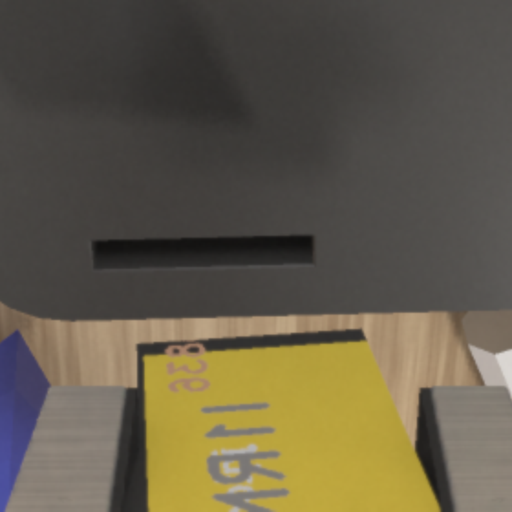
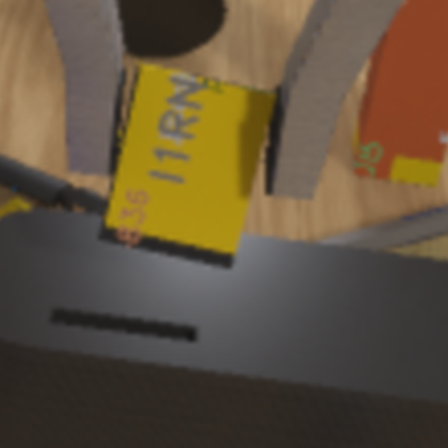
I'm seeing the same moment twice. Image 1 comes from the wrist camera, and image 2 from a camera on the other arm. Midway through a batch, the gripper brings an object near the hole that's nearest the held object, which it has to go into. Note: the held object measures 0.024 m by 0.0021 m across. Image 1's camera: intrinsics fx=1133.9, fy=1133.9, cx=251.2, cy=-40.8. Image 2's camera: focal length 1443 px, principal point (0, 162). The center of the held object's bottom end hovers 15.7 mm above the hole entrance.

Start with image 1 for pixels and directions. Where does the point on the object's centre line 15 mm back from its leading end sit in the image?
(267, 422)
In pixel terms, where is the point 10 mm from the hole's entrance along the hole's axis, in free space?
(201, 314)
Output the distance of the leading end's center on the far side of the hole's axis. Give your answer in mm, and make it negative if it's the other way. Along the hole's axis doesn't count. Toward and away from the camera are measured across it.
-1.2
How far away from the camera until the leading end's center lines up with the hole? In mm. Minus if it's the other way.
1.2
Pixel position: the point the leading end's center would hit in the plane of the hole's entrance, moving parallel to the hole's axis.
(247, 245)
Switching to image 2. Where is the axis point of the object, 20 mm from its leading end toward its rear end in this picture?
(190, 145)
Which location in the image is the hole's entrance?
(123, 324)
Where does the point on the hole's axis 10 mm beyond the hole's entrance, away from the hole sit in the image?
(130, 279)
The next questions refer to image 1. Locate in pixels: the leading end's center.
(250, 344)
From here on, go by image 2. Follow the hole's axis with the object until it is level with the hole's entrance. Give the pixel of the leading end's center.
(153, 324)
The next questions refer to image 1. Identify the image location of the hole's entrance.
(202, 253)
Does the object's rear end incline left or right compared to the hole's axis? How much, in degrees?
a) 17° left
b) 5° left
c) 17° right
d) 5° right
d
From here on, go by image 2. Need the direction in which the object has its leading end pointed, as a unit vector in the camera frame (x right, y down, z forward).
[-0.20, 0.95, 0.24]
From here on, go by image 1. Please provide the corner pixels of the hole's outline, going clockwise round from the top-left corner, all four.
(90, 241), (313, 236), (313, 265), (93, 270)
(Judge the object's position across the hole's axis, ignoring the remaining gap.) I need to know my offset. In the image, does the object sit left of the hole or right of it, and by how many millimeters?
Right of it, 5.4 mm
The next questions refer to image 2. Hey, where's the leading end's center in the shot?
(164, 253)
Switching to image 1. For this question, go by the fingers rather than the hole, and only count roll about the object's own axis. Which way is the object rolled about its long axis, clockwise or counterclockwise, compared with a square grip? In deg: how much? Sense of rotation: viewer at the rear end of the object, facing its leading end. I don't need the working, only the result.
1° counterclockwise
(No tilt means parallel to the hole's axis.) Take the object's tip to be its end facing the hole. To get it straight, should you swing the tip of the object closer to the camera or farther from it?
closer
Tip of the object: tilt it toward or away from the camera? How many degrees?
Toward, 17°
